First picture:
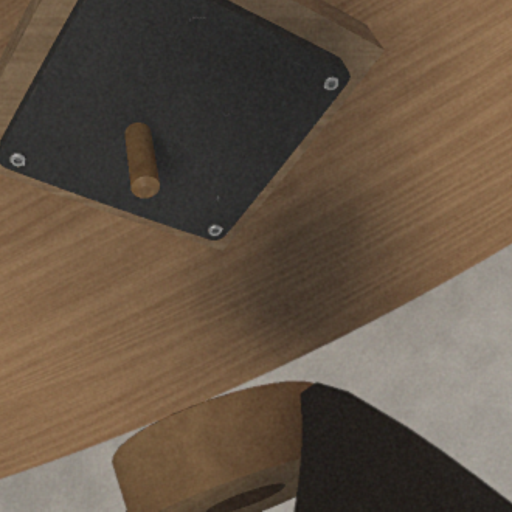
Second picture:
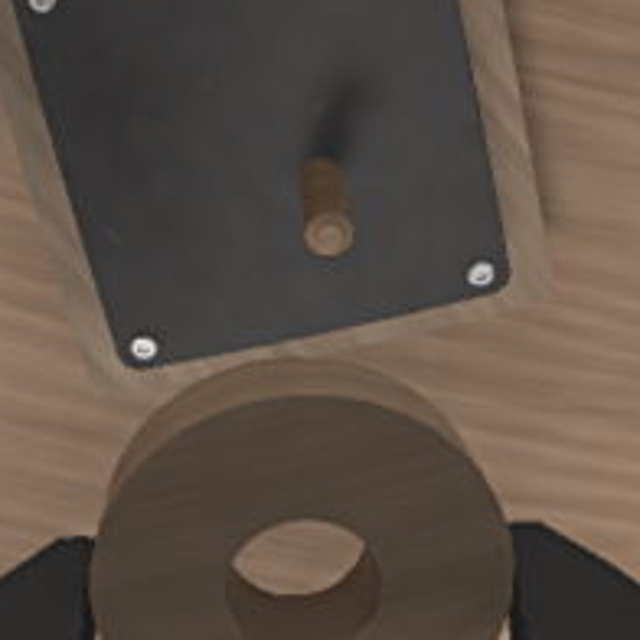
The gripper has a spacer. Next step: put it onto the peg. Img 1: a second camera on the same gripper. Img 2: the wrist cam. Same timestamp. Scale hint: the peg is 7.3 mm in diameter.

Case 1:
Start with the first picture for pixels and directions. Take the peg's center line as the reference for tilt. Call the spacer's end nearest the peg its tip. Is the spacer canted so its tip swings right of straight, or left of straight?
Left

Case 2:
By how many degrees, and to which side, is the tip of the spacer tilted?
9° to the left

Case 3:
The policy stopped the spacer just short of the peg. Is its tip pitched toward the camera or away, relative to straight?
Its tip is pitched toward the camera.

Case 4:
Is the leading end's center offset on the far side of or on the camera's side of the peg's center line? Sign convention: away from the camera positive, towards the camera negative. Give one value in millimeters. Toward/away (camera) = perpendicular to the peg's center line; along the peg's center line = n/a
-5.6

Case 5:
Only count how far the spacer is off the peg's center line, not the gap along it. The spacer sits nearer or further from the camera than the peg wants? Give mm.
Nearer, 5.6 mm.
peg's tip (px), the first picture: [146, 191]
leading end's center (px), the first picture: [219, 431]
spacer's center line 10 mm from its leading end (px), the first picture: [238, 482]
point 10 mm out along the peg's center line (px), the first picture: [150, 219]
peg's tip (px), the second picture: [330, 238]
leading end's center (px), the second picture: [295, 534]
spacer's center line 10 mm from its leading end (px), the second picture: [301, 574]
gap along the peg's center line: 72.5 mm
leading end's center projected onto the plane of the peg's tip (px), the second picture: [275, 240]
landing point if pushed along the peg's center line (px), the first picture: [168, 171]
